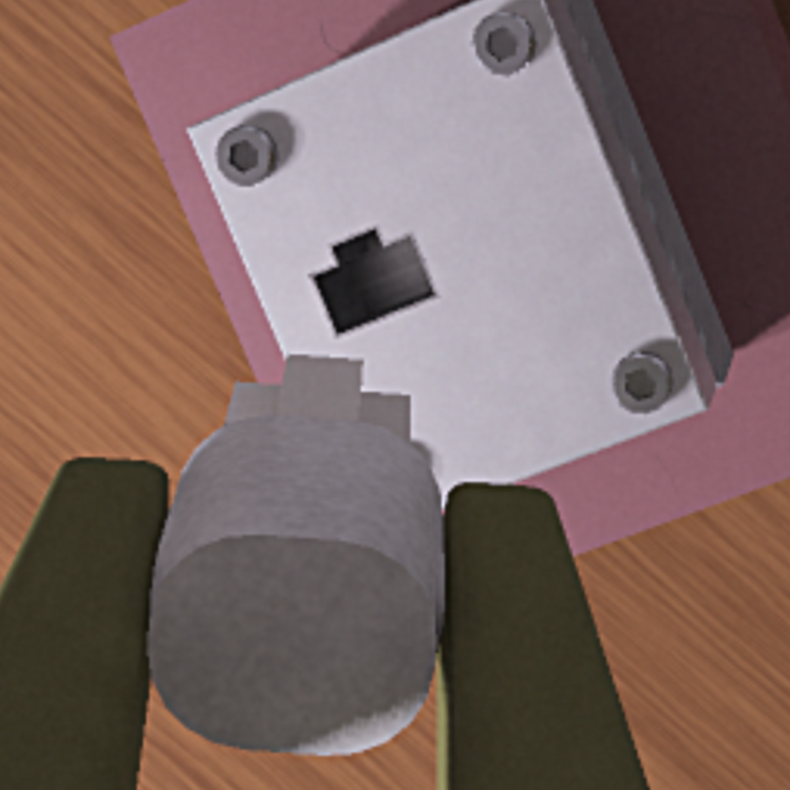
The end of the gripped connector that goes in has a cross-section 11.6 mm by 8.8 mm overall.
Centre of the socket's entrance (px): (373, 285)
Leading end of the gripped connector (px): (320, 433)
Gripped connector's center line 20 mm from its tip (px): (305, 550)
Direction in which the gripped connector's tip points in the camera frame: [-0.02, -0.34, 0.94]
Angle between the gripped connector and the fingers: 21 deg
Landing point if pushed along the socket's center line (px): (523, 276)
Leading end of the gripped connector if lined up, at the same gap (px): (83, 444)
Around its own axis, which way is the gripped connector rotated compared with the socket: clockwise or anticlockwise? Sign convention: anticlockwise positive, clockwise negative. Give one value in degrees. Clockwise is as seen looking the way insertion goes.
-29
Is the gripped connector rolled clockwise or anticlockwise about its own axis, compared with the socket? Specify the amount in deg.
29 deg clockwise
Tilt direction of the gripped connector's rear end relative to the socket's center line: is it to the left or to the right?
Right
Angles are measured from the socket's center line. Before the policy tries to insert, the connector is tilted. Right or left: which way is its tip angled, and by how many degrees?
Left, 12 degrees
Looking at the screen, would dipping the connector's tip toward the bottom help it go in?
Yes
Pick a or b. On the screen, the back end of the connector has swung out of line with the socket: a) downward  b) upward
a
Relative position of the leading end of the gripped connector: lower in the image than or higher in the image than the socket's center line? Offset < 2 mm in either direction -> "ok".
ok
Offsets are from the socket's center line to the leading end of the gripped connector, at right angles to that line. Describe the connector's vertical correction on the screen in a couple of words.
Move it down
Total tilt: 14 deg
